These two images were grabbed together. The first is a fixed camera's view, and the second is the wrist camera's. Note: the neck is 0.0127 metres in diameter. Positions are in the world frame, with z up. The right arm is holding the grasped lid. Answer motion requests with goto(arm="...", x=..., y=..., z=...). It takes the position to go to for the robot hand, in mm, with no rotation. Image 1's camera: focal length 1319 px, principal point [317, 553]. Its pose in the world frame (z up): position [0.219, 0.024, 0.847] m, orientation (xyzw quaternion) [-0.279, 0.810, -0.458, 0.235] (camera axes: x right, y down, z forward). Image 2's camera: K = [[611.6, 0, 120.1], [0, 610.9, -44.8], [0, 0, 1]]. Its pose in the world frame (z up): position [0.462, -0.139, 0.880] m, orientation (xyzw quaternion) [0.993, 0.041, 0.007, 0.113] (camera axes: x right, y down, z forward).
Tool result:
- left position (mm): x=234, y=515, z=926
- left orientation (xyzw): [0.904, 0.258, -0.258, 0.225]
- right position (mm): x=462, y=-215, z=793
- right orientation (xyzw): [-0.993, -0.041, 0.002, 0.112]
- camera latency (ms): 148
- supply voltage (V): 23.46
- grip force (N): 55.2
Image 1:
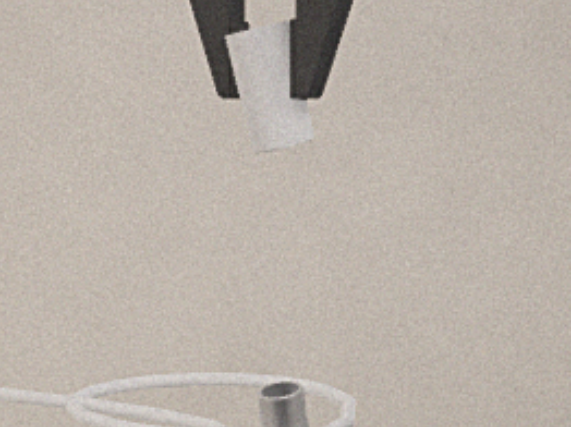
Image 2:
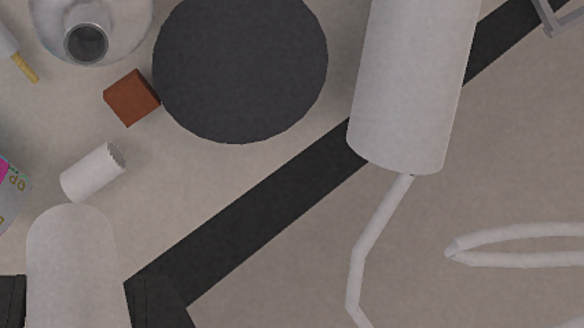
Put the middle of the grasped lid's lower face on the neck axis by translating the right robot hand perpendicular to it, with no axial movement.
goto(arm="right", x=461, y=-200, z=793)
